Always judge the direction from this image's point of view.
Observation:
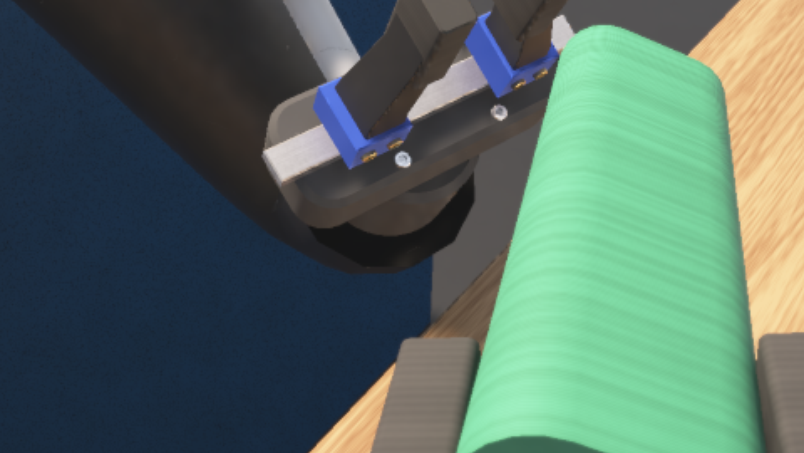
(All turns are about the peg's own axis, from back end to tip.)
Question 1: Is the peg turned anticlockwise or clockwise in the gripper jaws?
clockwise
